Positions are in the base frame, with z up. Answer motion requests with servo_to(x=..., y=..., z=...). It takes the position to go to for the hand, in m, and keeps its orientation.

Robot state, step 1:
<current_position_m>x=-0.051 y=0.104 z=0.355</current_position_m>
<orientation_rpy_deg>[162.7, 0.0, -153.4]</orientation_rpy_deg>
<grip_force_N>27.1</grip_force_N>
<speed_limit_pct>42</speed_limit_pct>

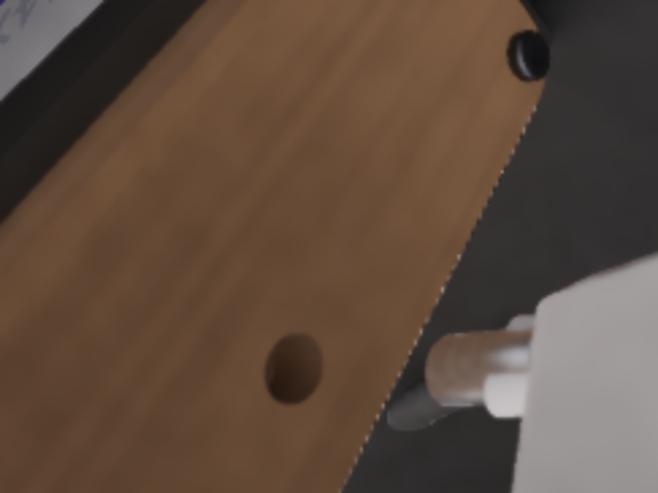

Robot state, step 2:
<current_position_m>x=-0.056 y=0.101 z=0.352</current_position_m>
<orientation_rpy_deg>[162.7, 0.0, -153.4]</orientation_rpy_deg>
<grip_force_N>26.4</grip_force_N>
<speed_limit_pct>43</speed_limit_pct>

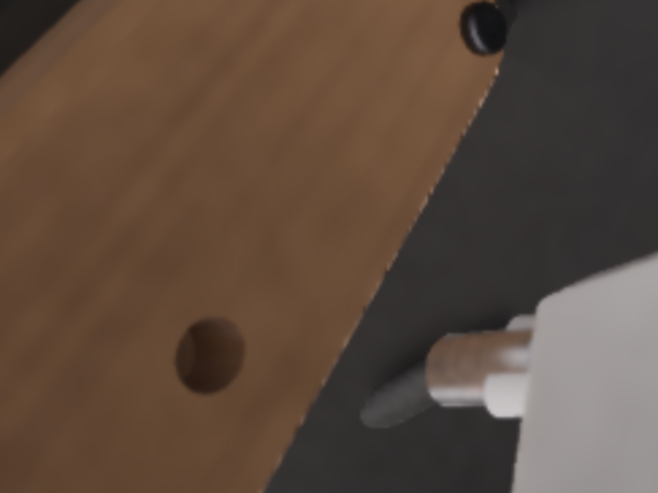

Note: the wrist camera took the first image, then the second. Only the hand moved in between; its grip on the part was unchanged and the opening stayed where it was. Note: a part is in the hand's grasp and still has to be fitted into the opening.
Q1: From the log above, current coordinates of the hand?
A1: x=-0.056 y=0.101 z=0.352
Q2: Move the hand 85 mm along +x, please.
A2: servo_to(x=0.029, y=0.101, z=0.352)
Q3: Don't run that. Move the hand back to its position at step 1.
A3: servo_to(x=-0.051, y=0.104, z=0.355)
